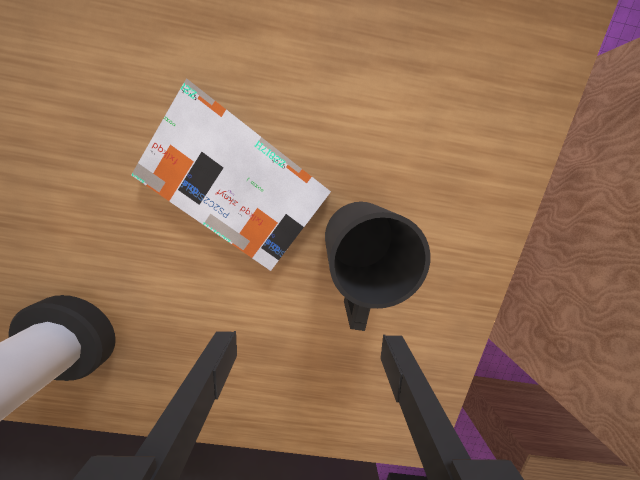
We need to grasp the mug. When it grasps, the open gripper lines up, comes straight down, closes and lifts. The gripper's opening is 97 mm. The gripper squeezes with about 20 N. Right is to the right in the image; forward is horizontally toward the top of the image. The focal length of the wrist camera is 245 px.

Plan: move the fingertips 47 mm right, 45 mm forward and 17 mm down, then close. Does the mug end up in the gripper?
Yes

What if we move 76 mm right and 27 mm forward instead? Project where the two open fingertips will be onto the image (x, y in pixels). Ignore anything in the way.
(352, 304) and (500, 308)

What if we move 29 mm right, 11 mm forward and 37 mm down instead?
(286, 300) and (405, 303)
